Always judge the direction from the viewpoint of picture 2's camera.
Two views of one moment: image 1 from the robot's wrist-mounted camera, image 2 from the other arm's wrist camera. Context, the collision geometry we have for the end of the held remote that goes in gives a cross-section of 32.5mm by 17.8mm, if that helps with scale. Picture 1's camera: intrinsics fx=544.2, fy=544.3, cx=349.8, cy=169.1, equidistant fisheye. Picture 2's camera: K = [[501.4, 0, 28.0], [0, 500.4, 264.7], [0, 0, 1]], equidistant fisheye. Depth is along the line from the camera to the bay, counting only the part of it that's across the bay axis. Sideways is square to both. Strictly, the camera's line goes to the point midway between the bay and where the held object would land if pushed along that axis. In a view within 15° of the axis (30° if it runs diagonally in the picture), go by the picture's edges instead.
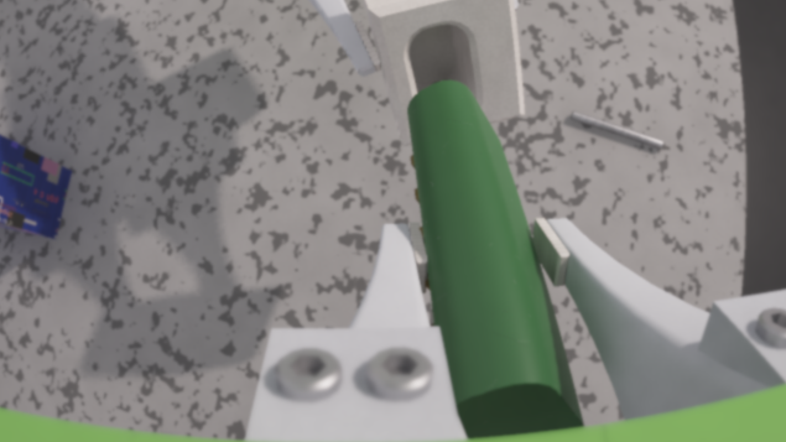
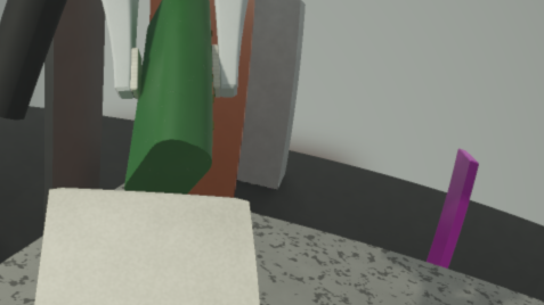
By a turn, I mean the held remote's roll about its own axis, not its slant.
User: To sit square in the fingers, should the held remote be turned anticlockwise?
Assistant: Yes
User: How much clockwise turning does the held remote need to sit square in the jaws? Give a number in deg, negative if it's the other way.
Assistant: -32
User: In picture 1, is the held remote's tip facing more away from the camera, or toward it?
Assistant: Away
